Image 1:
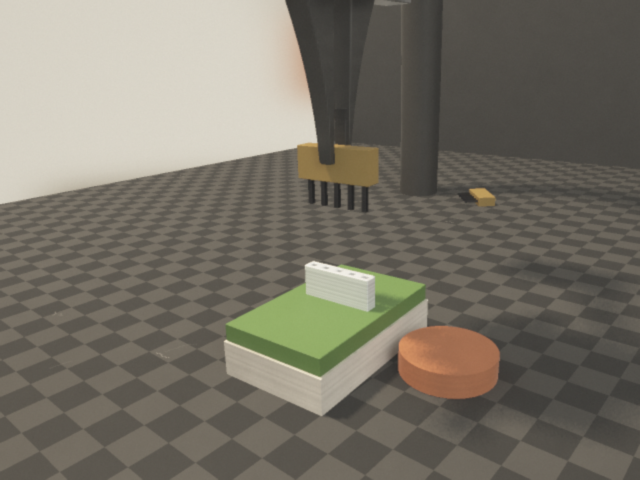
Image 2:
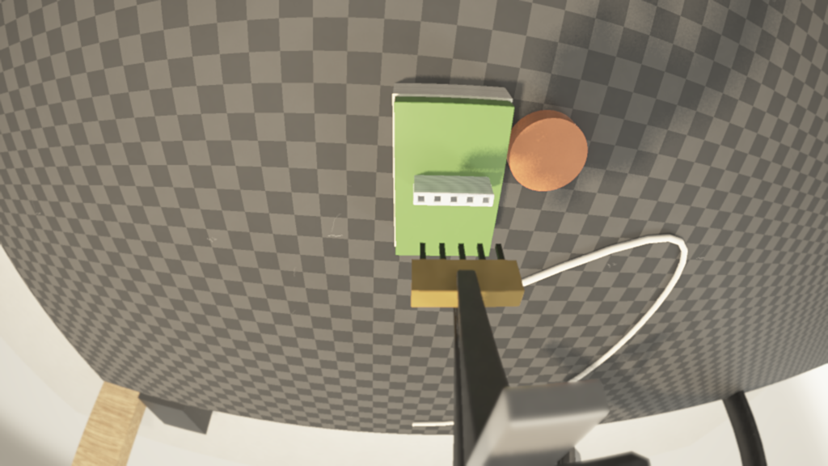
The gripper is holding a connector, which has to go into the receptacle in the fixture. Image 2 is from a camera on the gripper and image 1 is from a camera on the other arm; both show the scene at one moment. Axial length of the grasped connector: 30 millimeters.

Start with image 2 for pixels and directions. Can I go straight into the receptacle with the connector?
Yes. It's lined up and straight, so guide it straight in.
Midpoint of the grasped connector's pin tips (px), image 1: x=337, y=207
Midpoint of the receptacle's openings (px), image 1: x=338, y=270
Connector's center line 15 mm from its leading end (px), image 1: x=337, y=177
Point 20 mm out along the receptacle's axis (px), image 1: x=338, y=232
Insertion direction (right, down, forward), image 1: [0.03, 0.95, 0.31]
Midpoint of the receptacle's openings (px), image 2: x=454, y=199
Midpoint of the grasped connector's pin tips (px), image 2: x=460, y=245
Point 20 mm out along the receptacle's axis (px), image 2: x=457, y=225
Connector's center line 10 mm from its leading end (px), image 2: x=463, y=261
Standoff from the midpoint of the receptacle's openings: 33.1 mm
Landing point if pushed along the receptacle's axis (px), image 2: x=454, y=200
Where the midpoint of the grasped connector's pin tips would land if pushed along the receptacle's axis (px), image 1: x=338, y=270

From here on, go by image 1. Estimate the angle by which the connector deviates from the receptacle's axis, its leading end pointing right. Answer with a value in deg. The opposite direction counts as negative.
0
